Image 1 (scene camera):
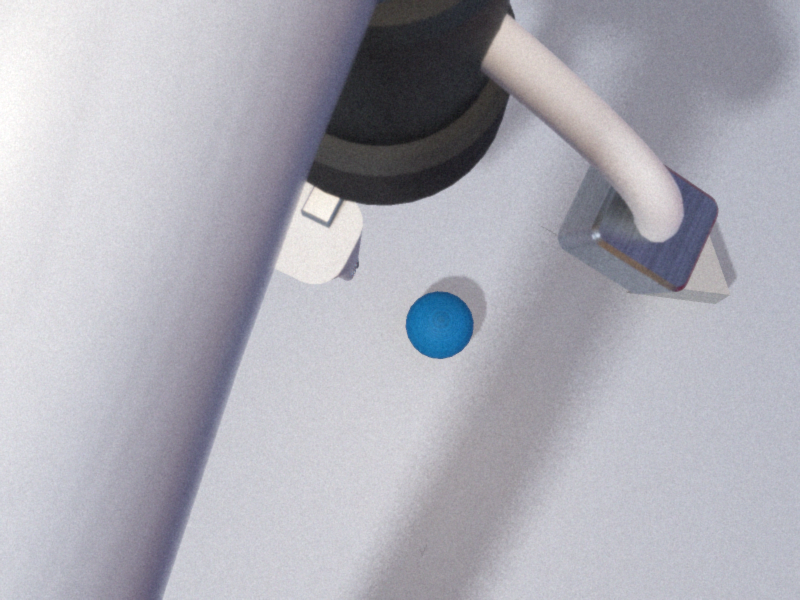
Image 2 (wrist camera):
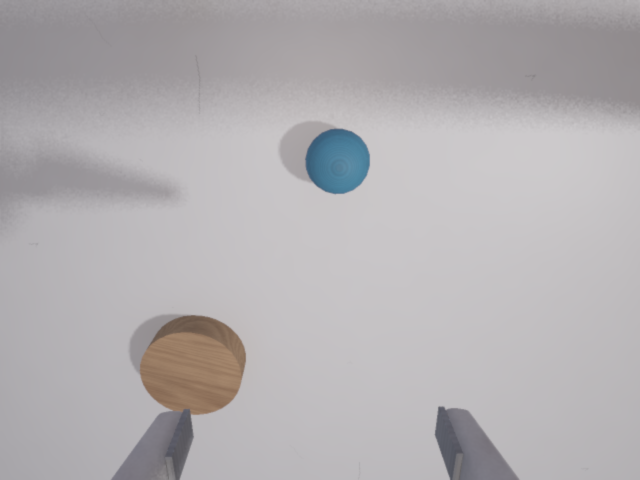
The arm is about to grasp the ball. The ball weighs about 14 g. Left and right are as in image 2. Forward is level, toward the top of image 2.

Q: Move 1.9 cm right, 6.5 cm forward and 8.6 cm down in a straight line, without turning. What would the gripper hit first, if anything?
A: Nothing
